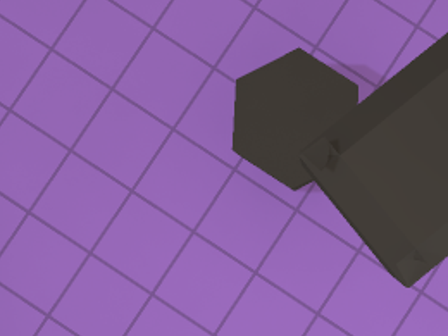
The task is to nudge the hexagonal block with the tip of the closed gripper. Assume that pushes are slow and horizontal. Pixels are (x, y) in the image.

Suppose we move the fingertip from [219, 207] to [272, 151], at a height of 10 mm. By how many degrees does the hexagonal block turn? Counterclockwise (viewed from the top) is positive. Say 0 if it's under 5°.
0
